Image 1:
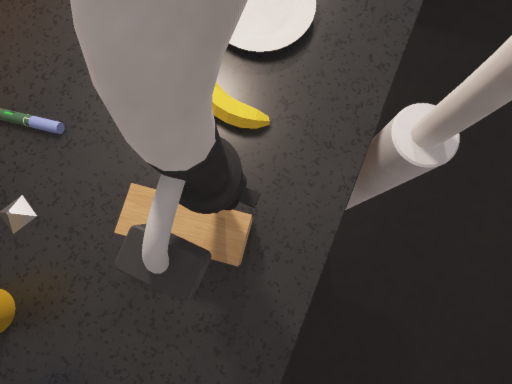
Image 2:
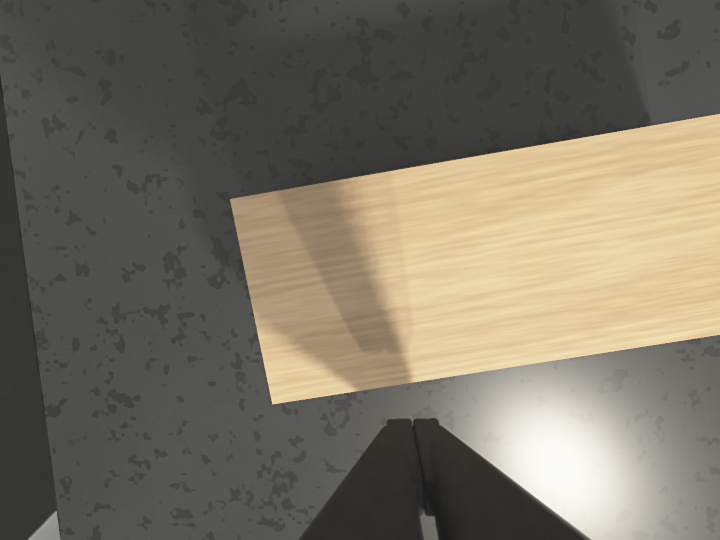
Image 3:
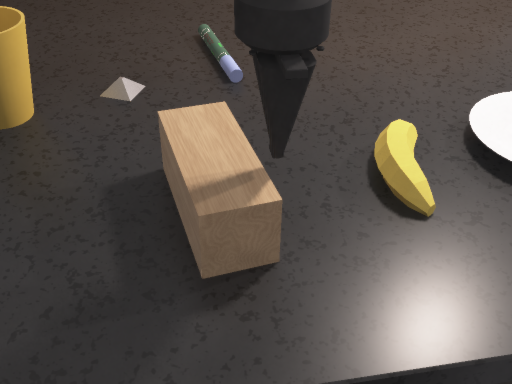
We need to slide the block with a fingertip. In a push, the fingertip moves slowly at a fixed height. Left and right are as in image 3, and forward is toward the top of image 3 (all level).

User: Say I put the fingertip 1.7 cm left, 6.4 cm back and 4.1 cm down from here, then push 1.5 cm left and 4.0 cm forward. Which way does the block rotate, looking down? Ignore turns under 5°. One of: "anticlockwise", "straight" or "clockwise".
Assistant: straight
